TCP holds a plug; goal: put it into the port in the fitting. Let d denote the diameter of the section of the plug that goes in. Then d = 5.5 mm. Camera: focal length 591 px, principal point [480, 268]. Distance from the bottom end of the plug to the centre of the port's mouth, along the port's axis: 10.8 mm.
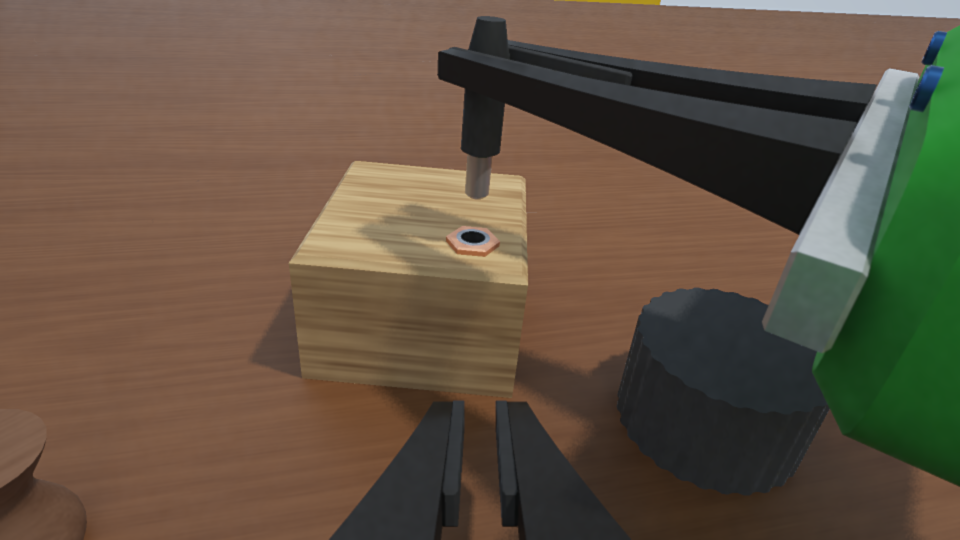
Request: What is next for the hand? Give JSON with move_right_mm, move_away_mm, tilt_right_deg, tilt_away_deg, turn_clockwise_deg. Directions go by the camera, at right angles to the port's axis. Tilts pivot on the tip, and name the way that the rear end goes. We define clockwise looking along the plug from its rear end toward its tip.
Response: {"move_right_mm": 0.0, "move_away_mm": 0.0, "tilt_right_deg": 0, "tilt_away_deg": 0, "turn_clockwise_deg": 0}
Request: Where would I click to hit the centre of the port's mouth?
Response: [473, 237]
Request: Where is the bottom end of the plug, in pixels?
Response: [476, 195]
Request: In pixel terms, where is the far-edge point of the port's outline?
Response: [473, 231]
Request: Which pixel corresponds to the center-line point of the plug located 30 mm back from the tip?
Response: [488, 59]
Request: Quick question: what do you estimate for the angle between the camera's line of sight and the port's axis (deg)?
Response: 61 degrees
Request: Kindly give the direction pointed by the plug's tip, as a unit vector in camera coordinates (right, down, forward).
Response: [-0.08, 0.85, 0.53]
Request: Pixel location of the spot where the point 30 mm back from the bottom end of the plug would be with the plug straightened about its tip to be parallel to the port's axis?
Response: [487, 59]
